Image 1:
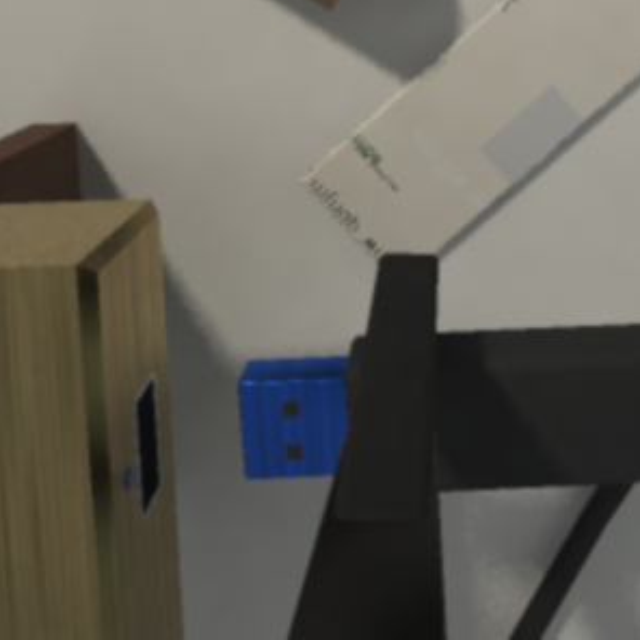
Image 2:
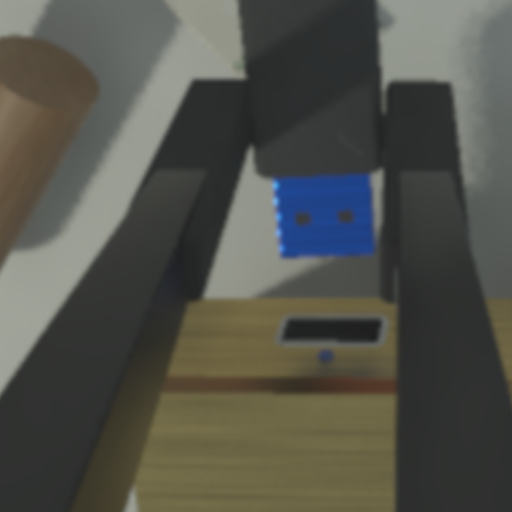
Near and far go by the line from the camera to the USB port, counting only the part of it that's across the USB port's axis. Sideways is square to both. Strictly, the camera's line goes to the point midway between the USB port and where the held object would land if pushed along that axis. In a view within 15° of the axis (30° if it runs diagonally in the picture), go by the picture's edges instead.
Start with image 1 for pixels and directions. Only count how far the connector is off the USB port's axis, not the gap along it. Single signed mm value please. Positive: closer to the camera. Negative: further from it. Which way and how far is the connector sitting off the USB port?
-2.9
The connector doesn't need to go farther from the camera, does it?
No, it doesn't.
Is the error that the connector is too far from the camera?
Yes
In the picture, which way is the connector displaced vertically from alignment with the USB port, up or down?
Up
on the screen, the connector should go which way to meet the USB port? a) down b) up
a
